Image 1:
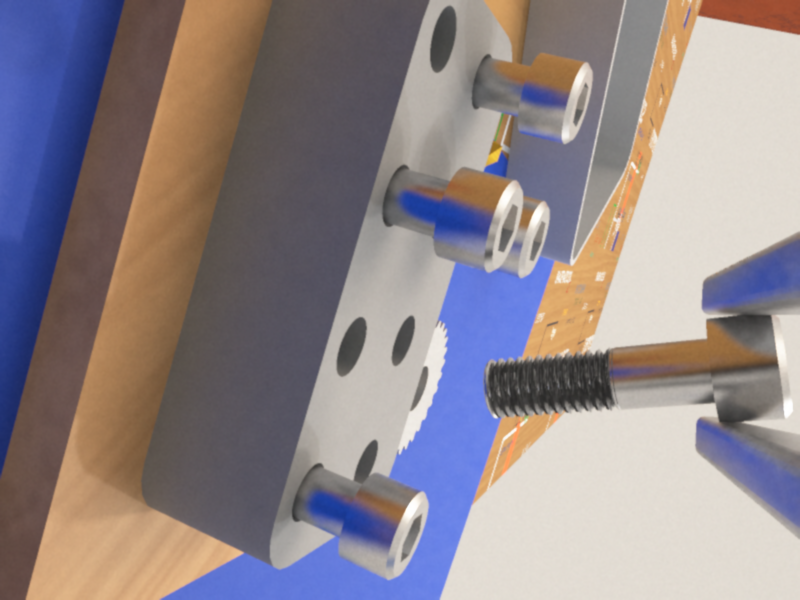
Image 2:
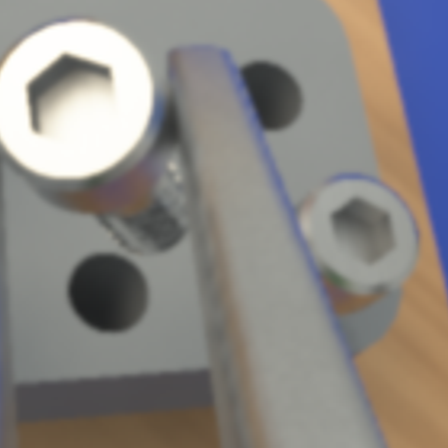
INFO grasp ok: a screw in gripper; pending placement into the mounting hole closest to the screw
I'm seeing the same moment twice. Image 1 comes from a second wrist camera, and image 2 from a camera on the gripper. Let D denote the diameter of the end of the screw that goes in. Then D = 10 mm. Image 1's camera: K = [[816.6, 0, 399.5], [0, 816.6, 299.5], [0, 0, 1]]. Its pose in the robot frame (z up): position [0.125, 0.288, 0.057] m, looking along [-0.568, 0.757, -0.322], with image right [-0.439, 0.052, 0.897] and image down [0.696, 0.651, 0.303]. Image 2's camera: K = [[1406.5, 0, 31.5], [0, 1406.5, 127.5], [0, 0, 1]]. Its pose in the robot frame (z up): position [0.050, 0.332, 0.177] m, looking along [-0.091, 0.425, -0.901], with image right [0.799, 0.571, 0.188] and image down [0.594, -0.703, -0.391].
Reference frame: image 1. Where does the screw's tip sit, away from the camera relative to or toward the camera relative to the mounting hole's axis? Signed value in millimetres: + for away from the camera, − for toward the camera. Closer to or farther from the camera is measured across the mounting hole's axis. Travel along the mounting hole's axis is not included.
1.6

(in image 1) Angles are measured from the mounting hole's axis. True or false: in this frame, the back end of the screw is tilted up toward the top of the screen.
True

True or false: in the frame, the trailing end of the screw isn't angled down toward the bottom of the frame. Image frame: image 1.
True

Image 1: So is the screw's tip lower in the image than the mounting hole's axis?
no

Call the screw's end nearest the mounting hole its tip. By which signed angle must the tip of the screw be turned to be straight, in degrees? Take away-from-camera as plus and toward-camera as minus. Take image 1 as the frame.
-9°

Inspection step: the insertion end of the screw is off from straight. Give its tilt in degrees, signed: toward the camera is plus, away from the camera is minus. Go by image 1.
-9°
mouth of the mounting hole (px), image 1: (351, 346)
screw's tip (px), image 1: (492, 389)
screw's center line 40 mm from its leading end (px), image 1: (754, 367)
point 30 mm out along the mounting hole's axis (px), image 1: (515, 406)
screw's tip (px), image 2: (149, 214)
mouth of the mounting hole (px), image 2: (108, 292)
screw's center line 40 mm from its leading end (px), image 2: (80, 113)
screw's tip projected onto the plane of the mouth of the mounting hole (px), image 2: (98, 279)
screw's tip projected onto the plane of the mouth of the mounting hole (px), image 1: (357, 340)

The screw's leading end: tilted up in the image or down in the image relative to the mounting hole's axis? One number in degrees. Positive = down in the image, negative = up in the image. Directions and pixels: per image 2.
-7
